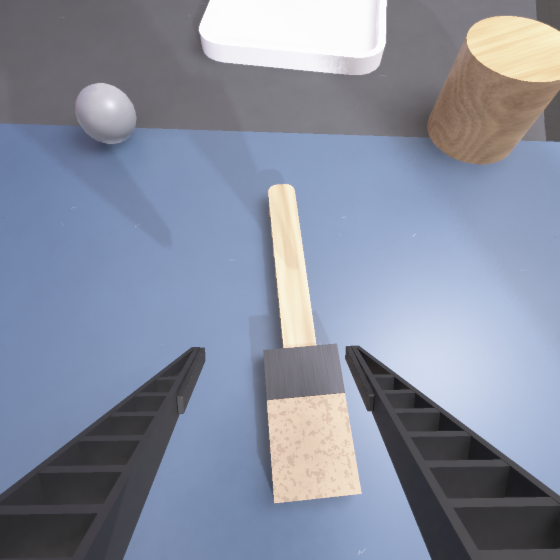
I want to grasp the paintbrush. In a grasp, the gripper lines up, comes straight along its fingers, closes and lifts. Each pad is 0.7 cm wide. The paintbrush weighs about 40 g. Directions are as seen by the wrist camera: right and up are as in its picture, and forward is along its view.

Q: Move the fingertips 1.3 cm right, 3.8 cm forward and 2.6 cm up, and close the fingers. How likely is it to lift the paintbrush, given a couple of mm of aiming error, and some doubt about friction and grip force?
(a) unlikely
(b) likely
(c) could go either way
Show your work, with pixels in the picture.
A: Open fingertips: (243, 292) and (355, 291)
Their height above the table: 2.3 cm
Way in: clear.
Between the pads: nothing. They close 1.2 cm short of it.
Answer: a

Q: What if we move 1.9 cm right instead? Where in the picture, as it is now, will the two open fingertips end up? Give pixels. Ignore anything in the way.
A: (247, 353) and (387, 352)
